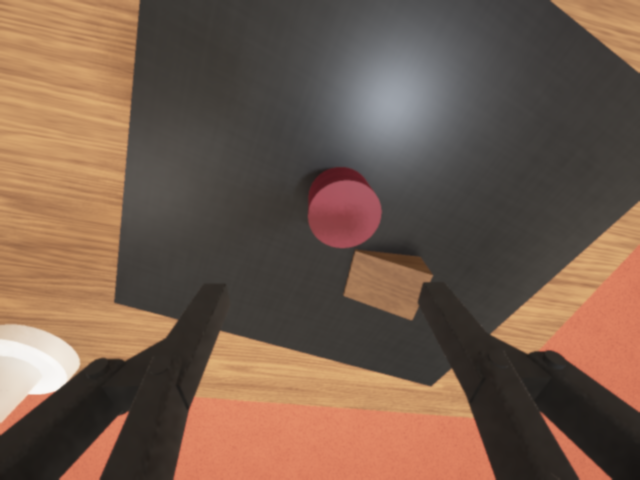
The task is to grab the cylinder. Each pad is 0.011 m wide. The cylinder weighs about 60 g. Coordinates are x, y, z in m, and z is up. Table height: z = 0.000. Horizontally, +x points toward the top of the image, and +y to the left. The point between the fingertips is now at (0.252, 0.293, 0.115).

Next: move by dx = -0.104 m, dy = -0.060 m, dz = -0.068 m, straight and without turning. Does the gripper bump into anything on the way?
No.

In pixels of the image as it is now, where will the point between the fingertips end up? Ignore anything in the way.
(392, 332)

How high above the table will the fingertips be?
0.047 m

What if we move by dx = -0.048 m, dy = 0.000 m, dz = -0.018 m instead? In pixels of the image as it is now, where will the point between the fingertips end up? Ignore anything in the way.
(322, 338)

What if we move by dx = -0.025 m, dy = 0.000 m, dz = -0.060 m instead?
(320, 259)

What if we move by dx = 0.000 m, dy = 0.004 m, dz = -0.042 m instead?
(313, 240)

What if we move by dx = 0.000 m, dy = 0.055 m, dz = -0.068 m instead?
(230, 220)

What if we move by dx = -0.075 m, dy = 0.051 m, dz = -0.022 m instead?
(237, 366)

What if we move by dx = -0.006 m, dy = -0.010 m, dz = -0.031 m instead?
(342, 261)

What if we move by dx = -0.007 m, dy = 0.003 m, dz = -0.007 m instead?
(317, 295)

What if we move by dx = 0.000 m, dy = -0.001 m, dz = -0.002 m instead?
(328, 290)
